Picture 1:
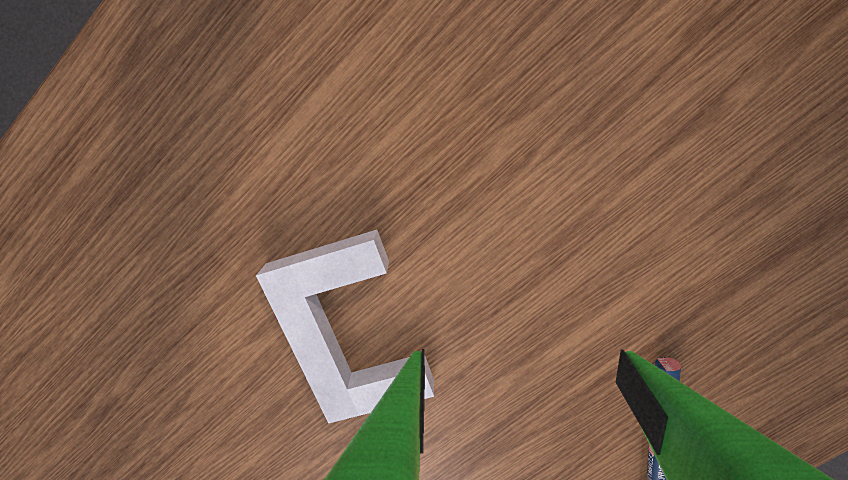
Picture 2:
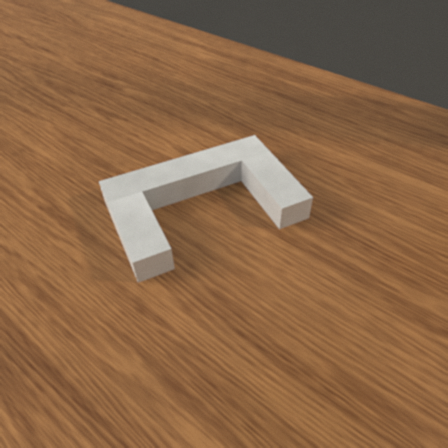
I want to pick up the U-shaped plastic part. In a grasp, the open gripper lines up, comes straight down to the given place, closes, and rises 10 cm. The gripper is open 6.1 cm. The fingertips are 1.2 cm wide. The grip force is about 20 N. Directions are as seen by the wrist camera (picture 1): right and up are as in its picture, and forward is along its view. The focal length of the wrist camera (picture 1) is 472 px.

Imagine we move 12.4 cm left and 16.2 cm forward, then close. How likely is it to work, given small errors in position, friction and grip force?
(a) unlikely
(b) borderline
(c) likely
c
